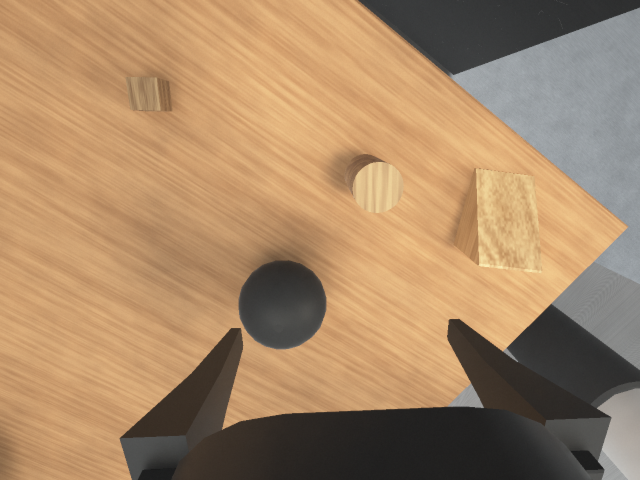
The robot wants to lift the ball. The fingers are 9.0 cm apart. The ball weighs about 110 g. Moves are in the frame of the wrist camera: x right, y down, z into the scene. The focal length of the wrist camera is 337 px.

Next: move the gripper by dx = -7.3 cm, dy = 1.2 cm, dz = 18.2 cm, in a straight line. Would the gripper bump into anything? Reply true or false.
true

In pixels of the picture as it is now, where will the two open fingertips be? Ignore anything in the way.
(210, 295) and (302, 292)

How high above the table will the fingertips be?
-1.9 cm

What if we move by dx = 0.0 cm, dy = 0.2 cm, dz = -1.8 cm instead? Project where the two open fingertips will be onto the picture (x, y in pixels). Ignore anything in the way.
(231, 355) and (465, 345)

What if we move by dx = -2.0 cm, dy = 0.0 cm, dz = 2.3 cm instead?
(212, 323) and (390, 316)

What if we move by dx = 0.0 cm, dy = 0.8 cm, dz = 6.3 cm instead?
(265, 321) and (409, 315)

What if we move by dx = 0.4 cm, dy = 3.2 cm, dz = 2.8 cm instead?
(262, 383) and (435, 376)

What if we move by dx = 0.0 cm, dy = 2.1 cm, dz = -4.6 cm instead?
(206, 450) and (506, 437)

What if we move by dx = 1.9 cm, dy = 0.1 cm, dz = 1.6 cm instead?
(288, 330) and (473, 322)

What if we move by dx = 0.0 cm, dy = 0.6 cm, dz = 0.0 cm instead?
(242, 351) and (447, 342)

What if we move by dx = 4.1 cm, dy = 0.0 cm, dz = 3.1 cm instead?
(333, 320) and (502, 313)
